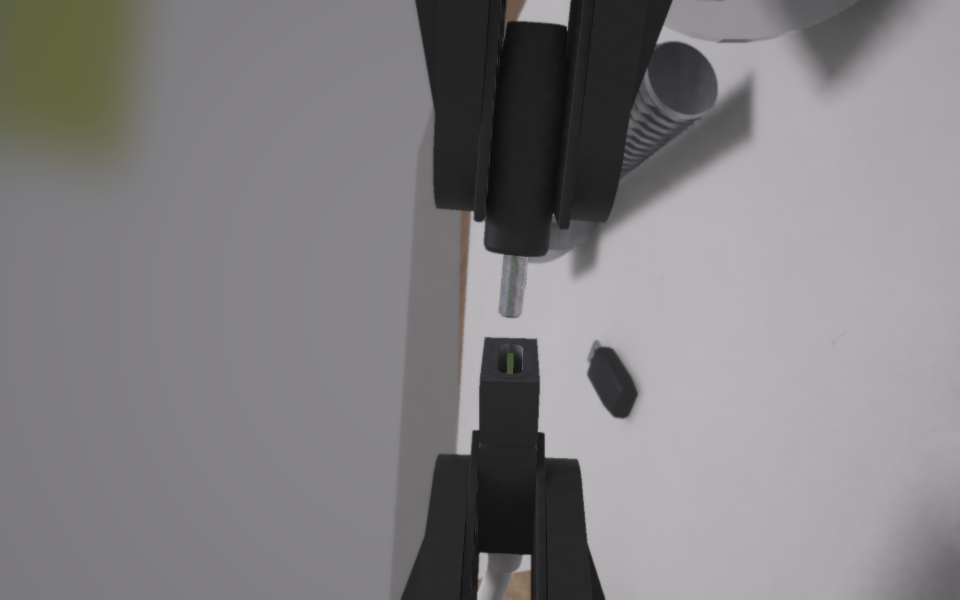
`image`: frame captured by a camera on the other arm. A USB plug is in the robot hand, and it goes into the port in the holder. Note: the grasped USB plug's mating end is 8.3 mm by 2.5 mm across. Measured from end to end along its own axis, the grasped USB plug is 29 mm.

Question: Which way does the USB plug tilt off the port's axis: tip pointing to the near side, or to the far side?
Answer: near side
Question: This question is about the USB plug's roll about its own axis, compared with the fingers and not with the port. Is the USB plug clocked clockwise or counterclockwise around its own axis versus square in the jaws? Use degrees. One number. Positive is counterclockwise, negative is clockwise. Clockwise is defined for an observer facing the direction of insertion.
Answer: -3
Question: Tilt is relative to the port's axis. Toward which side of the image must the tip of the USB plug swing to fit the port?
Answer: Right
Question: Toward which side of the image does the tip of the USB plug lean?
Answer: Left
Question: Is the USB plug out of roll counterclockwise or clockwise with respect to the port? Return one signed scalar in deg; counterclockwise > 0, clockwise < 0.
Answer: -3
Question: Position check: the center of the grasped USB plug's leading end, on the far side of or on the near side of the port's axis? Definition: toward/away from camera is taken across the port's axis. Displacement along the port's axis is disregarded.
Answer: near side
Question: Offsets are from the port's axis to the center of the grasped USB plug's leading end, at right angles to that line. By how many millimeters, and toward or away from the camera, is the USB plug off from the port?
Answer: 4 mm toward the camera.
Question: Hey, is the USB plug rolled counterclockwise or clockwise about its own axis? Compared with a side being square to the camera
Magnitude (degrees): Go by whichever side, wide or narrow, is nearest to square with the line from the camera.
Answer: clockwise, 2 degrees
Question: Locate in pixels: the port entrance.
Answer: (510, 358)
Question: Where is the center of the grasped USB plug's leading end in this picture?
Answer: (511, 307)
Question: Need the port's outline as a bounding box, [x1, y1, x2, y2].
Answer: [497, 343, 523, 374]
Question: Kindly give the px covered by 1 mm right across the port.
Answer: 8.4
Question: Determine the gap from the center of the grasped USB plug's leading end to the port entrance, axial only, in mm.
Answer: 8 mm
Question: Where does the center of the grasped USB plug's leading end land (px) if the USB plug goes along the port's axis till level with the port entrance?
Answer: (509, 374)
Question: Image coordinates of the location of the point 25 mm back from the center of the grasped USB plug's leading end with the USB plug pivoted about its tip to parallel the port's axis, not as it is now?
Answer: (517, 67)
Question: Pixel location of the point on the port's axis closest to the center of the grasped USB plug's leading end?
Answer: (511, 294)
